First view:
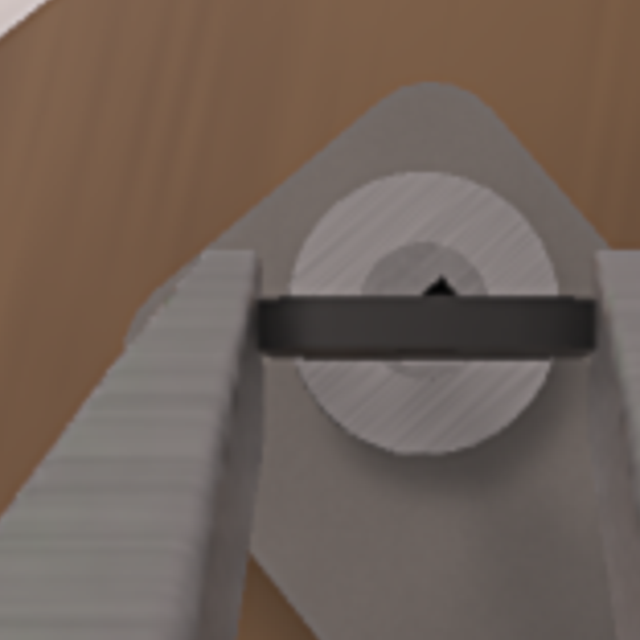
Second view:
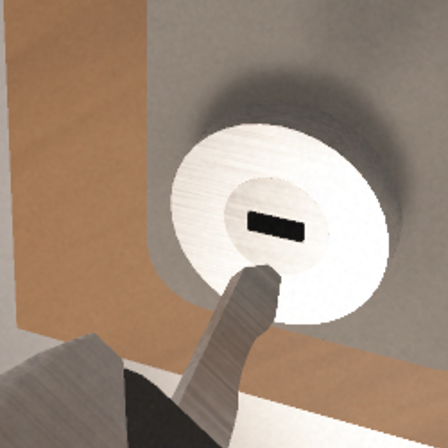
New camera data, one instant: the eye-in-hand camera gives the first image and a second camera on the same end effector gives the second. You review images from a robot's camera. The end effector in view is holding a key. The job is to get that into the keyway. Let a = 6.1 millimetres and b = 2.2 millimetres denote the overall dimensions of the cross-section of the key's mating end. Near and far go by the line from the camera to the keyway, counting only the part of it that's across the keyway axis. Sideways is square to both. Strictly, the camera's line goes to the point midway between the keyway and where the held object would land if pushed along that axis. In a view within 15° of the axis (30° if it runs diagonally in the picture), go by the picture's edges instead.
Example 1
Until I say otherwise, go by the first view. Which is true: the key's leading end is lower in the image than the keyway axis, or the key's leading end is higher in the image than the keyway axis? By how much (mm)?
Lower, 4.4 mm
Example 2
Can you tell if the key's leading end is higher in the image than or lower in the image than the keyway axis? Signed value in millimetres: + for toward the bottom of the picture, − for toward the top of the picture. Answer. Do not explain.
4.4
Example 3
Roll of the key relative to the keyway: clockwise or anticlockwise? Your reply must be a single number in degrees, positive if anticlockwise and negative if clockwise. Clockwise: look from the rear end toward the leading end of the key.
-41
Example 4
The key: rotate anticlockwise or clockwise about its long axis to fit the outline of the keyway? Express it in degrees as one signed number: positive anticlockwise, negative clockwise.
41
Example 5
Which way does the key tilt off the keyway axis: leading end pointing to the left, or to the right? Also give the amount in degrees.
Right, 5°
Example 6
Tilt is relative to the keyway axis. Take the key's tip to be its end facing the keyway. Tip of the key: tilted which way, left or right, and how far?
5° to the right
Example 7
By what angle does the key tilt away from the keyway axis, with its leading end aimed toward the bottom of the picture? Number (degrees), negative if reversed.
-1
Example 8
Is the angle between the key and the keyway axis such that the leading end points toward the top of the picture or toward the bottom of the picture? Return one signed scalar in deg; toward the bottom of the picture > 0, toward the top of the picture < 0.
-1
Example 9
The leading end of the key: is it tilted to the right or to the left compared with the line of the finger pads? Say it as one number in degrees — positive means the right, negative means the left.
0
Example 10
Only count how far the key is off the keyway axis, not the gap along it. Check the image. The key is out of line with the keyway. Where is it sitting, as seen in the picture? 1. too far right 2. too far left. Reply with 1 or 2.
2
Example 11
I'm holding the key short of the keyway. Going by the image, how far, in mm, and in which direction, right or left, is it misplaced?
0.9 mm, left
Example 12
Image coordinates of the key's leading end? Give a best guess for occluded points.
(426, 352)
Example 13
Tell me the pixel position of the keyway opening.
(424, 310)
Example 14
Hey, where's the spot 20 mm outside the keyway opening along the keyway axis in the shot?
(443, 292)
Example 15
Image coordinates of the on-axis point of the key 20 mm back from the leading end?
(426, 341)
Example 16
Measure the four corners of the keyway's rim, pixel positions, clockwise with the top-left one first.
(387, 322), (442, 274), (460, 297), (406, 345)
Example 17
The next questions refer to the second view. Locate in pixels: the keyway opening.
(275, 226)
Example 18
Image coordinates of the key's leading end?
(268, 275)
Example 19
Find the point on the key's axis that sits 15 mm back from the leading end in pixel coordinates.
(225, 369)
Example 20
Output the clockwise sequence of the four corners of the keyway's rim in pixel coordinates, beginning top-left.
(247, 209), (305, 222), (304, 243), (247, 229)
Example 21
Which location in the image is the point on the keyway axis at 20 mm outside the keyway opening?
(211, 326)
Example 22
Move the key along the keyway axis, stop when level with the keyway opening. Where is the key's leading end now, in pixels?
(308, 212)
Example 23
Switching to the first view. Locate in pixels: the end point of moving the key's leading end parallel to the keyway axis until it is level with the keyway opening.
(414, 359)
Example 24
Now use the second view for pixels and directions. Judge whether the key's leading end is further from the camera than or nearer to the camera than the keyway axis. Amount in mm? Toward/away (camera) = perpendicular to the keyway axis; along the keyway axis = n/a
Nearer, 3.9 mm
